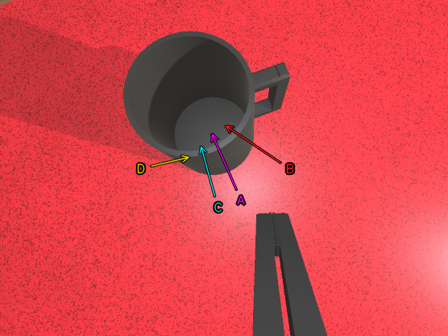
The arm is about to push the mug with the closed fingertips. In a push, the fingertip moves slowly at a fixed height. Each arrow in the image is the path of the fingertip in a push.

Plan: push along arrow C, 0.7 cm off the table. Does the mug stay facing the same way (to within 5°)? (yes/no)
no
